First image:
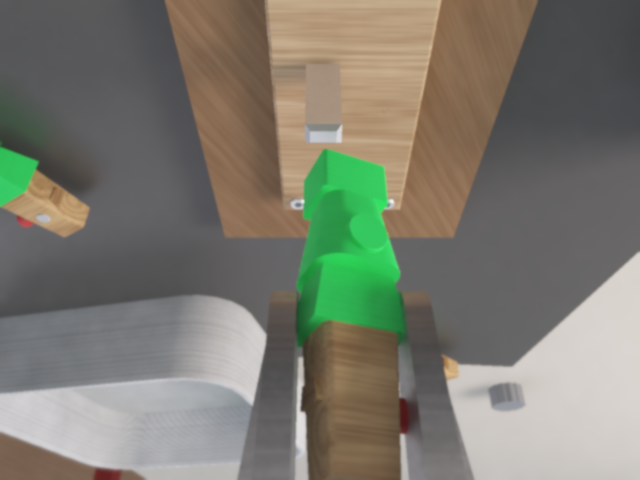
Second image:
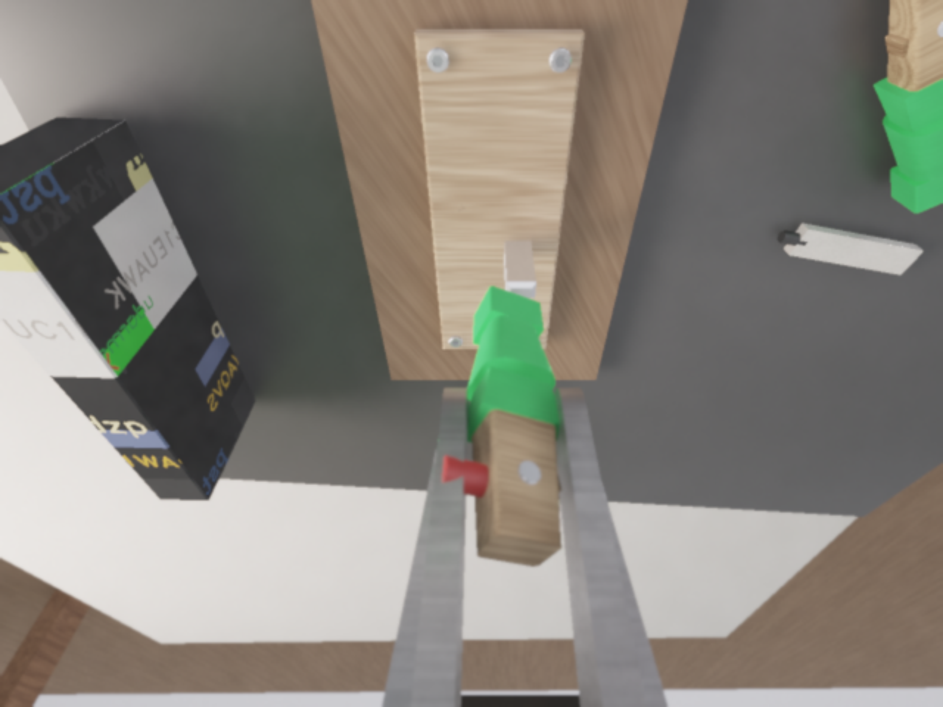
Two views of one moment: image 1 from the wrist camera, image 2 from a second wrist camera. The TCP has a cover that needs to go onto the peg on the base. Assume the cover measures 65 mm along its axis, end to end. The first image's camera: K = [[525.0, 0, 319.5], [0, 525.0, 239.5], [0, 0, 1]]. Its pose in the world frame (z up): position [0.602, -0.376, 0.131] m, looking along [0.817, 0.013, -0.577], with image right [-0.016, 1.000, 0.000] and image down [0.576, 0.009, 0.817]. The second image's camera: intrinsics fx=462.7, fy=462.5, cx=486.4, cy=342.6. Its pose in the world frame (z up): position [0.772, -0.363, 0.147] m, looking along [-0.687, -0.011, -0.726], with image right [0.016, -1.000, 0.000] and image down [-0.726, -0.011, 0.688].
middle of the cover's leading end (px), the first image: (343, 174)
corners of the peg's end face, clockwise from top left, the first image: (309, 131), (336, 131), (336, 142), (310, 142)
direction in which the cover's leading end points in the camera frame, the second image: [0.00, -0.69, 0.73]
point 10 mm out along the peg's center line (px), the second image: (523, 314)

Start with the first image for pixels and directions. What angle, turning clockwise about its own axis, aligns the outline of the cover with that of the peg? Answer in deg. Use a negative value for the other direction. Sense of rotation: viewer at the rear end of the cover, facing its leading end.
-23.4

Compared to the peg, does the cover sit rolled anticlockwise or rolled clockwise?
clockwise
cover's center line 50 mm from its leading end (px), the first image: (350, 388)
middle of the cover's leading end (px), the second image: (506, 309)
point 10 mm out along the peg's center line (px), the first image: (323, 168)

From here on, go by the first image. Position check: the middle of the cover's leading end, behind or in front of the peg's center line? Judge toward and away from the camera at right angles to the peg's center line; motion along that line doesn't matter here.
behind

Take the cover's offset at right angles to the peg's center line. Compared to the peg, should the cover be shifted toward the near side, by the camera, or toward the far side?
Toward the near side, 2.0 mm.
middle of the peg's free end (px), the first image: (323, 136)
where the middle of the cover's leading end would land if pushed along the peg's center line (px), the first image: (342, 142)

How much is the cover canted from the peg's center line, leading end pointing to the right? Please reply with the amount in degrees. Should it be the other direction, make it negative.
0.0
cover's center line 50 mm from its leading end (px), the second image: (514, 472)
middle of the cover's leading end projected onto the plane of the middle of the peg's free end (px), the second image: (505, 287)
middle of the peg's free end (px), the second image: (521, 292)

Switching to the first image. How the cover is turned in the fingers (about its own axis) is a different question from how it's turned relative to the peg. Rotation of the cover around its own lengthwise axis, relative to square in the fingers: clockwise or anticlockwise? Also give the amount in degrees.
clockwise, 23.4 degrees
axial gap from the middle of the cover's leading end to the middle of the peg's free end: 10.1 mm

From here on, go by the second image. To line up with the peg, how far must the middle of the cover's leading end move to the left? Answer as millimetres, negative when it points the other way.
-4.4

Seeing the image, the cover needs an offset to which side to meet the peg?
The right

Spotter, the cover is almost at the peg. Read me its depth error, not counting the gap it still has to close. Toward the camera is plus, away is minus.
+2.3 mm
